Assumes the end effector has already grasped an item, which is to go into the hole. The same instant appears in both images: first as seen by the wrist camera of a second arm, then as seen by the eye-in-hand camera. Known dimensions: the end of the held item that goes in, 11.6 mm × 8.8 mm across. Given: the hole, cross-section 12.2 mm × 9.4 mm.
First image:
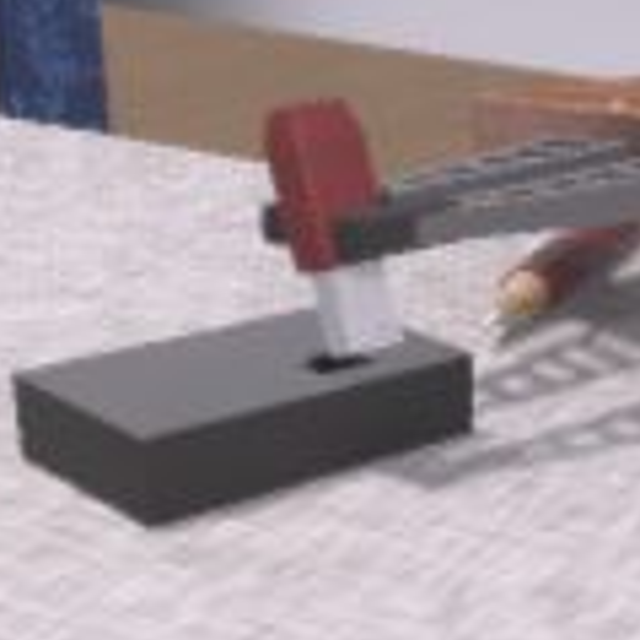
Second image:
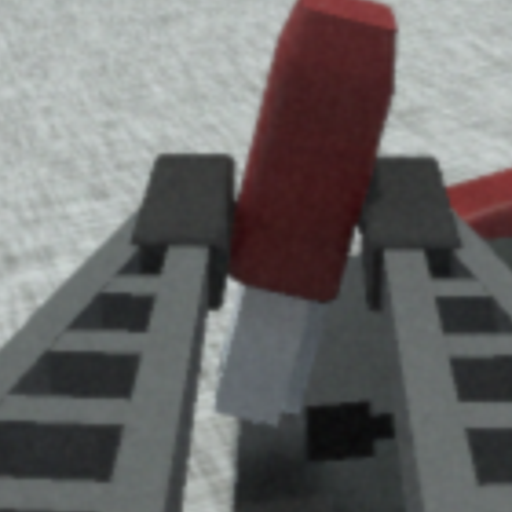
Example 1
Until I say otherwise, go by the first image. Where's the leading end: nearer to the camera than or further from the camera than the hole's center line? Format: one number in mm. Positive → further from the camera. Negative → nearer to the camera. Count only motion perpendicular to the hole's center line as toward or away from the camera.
-7.4
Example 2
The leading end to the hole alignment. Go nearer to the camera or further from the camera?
further
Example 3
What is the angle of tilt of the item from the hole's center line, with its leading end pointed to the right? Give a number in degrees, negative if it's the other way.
13
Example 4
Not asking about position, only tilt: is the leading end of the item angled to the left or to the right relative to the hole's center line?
right
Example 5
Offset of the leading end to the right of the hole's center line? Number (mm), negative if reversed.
5.3
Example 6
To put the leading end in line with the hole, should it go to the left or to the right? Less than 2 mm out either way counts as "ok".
left
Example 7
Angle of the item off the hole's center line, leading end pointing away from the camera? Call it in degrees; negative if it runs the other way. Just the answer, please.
-15
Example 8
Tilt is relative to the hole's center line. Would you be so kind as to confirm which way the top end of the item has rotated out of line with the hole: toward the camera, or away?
Away
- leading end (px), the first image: [367, 349]
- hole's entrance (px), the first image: [337, 363]
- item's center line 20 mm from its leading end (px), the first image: [338, 236]
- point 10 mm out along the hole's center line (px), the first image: [336, 310]
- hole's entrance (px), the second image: [338, 430]
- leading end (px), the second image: [246, 394]
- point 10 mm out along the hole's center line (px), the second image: [329, 347]
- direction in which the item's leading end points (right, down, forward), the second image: [-0.25, 0.95, 0.20]
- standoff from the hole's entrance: 5.2 mm
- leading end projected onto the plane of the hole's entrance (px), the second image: [252, 436]
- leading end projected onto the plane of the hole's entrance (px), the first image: [367, 377]
